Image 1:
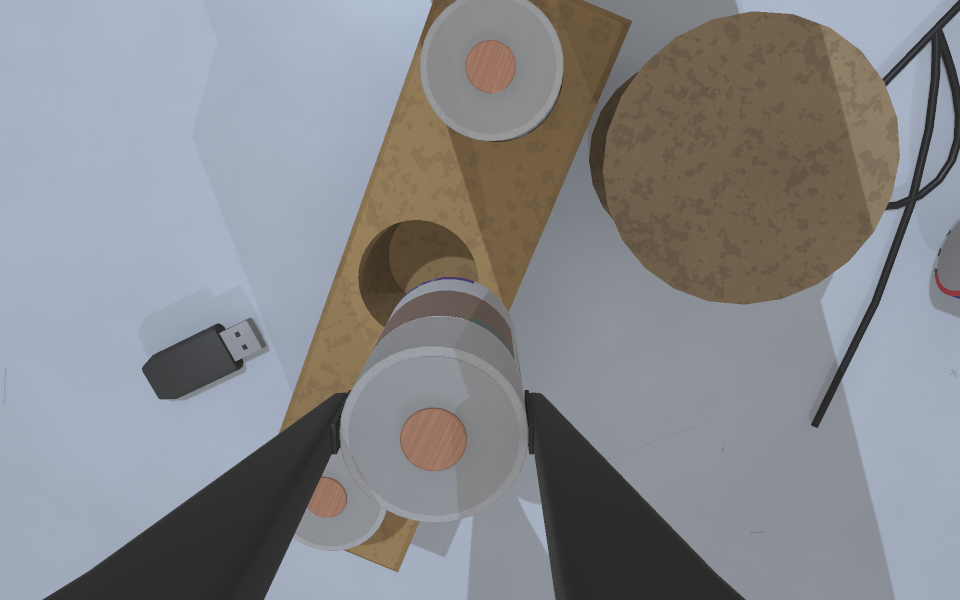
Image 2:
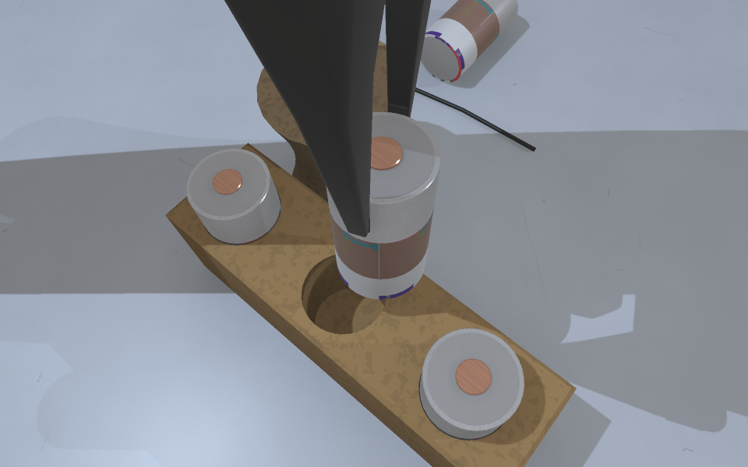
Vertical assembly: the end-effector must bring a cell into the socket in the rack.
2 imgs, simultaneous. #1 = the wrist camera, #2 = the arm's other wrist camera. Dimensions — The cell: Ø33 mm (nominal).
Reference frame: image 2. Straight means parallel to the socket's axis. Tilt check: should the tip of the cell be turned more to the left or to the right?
right
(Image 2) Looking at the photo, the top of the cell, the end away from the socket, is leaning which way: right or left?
right
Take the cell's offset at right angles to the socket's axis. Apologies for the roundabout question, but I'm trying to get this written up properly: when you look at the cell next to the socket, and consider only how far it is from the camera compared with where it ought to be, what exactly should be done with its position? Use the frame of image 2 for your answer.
Move it closer to the camera
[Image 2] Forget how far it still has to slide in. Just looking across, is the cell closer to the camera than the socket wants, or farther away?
farther away
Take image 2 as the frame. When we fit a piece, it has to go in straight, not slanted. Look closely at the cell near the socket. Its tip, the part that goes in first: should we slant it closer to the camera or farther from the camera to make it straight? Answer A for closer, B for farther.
B
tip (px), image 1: (451,339)
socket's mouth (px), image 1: (417,280)
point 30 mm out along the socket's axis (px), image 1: (395,305)
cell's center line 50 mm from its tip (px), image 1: (438,413)
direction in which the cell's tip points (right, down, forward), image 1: [0.00, -0.22, 0.98]
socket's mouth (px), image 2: (344,292)
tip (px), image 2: (381,259)
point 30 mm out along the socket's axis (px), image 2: (336,261)
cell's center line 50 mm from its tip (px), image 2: (381,178)
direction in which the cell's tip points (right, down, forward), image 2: [0.00, 0.53, 0.85]
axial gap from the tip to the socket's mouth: 15.9 mm
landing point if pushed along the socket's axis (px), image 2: (382,275)
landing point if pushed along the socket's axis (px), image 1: (458,323)
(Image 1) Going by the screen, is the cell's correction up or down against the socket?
The correction is up on the screen.
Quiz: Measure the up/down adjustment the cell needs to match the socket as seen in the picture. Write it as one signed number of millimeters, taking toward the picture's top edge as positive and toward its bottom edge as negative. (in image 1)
+12.0 mm
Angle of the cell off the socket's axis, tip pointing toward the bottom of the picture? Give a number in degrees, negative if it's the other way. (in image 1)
-0.1
